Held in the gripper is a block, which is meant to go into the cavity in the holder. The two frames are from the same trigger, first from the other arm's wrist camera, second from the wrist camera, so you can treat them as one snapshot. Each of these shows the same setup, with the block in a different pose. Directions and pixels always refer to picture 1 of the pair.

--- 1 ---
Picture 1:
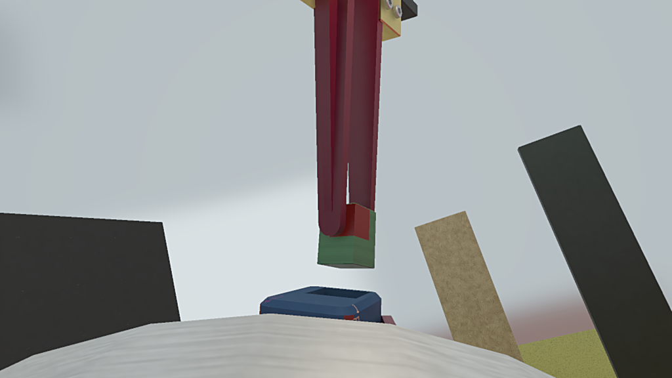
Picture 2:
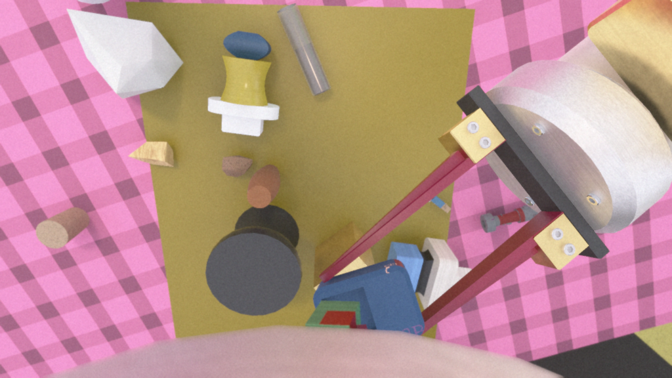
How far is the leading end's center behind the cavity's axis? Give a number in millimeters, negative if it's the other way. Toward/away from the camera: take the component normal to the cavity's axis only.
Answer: 1
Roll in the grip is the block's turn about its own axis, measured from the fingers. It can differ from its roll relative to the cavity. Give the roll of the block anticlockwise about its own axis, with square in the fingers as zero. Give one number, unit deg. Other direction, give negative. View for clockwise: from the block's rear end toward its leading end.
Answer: 1
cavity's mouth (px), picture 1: [339, 292]
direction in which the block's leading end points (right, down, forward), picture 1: [-0.06, 0.95, -0.29]
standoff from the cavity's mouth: 9 mm

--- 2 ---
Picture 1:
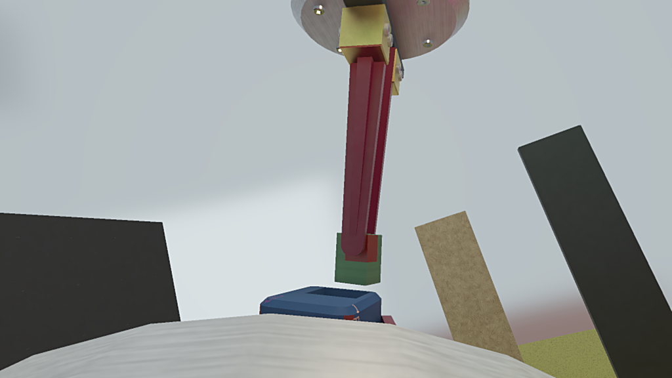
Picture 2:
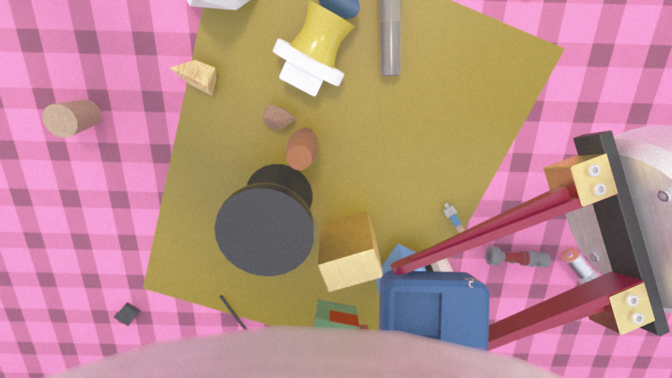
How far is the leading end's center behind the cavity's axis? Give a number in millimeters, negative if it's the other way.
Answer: 31
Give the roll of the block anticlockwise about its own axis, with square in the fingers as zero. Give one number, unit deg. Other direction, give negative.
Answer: -13
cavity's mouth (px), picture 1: [339, 292]
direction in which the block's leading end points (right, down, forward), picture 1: [-0.05, 0.99, -0.12]
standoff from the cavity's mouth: 0 mm
